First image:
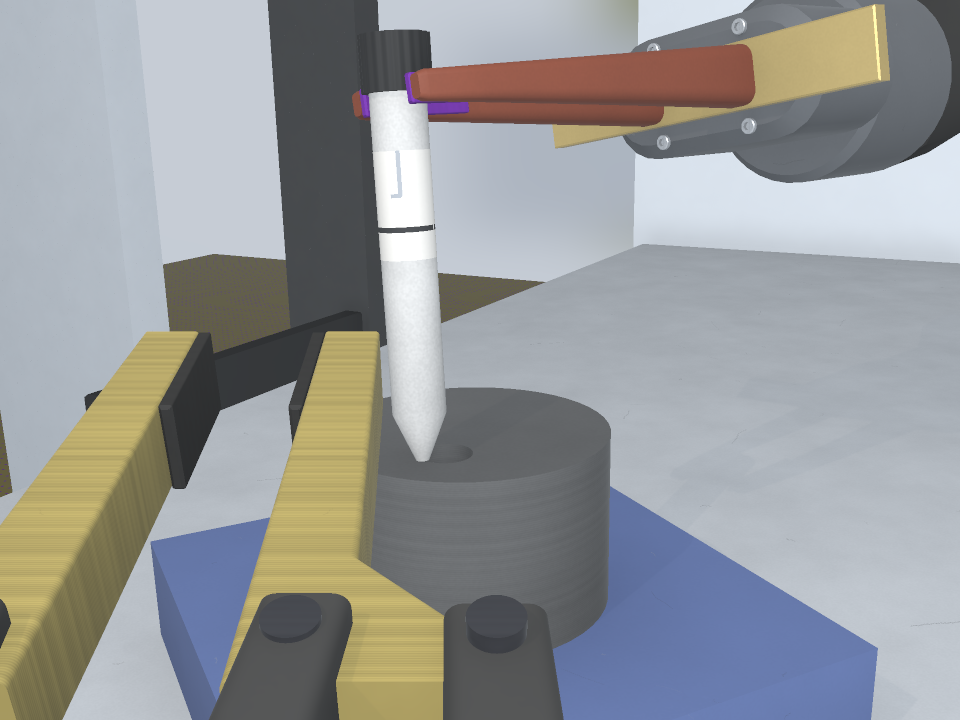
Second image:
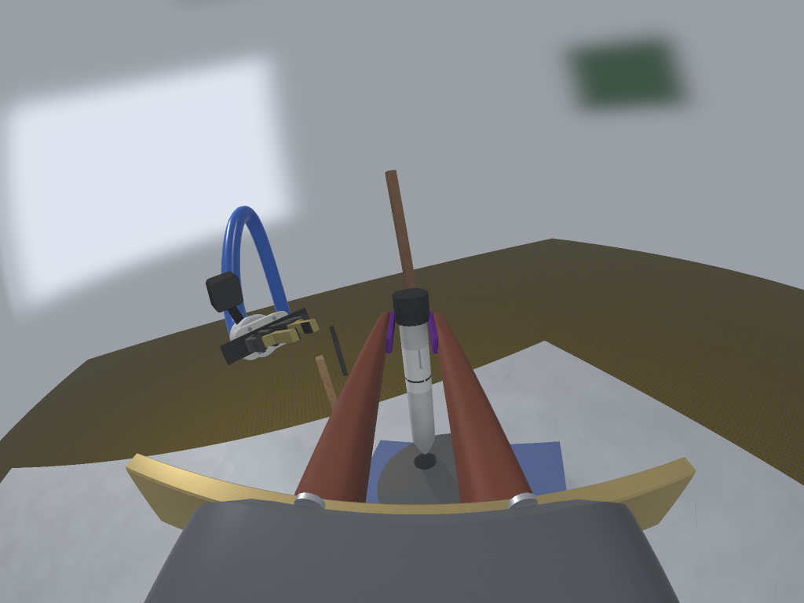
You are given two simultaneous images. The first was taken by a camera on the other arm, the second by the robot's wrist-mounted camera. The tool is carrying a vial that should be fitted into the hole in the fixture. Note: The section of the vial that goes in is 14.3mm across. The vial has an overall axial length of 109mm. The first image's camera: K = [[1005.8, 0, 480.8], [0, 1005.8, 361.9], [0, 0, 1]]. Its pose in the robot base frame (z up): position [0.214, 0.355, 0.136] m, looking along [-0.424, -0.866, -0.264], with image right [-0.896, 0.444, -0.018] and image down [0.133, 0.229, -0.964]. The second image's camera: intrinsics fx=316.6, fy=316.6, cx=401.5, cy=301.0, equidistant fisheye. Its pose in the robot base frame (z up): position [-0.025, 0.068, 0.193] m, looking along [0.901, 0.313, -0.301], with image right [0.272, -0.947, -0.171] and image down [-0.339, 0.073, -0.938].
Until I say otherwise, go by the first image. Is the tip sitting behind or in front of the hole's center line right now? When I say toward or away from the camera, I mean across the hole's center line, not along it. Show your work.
The first image: tip at [422, 459], hole at [445, 453]
The second image: tip at [425, 452], hole at [425, 460]
Let g be the gap along the axis, d the offset away from the first image's camera, and s the offset to the right in the first image
s ≈ -6.2 mm
In the first image it looks -1.4 mm out along the axis: 0.94 g + 0.35 d = -1.4
In the second image it looks 5.8 mm out along the axis: 0.69 g - 0.5 d - 0.53 s = 5.8
Solving: g = 0.3 mm, d = -4.7 mm
So: In front
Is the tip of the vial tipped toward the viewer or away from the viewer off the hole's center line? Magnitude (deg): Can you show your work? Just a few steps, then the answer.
If it were straight, the vial would be seen about 69° from end-on
It's seen about 73° from end-on
Its top leans 73 - 69 = 4° away from the viewer, so its tip points toward the viewer
So: 4° toward
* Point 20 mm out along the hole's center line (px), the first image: [443, 382]
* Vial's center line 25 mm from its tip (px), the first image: [416, 368]
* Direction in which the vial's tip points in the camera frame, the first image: [0.05, 0.98, 0.20]
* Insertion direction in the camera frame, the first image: [0.02, 0.96, 0.26]
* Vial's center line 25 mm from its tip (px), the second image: [422, 424]
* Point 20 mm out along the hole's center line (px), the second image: [421, 439]
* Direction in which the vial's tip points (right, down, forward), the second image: [0.10, 0.94, 0.32]
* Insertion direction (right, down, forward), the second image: [0.17, 0.94, 0.30]
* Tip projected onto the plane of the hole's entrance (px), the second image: [425, 452]
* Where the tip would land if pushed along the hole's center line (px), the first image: [422, 460]
